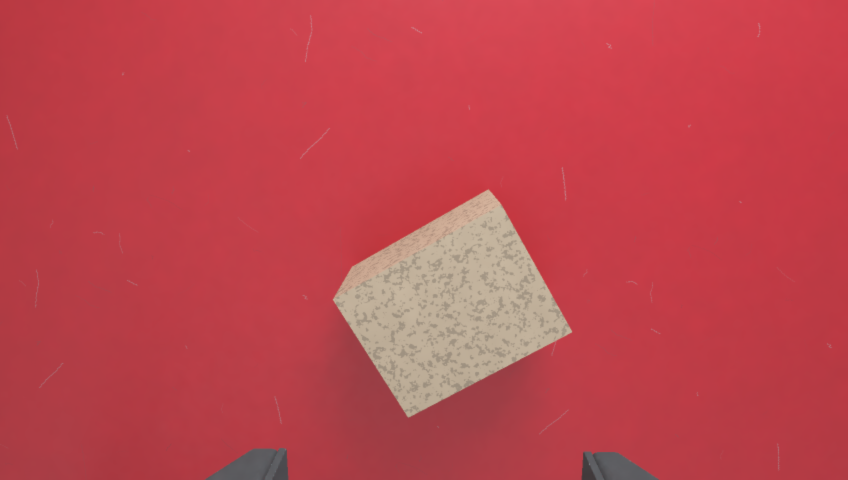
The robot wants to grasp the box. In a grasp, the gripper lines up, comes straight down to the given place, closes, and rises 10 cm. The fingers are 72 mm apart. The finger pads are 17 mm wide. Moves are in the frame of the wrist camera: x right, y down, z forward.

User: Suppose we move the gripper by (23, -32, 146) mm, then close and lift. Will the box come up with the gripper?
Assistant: No.

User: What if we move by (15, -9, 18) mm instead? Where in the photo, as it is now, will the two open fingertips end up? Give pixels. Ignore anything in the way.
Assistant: (357, 417) and (615, 420)

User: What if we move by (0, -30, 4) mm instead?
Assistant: (292, 352) and (576, 354)
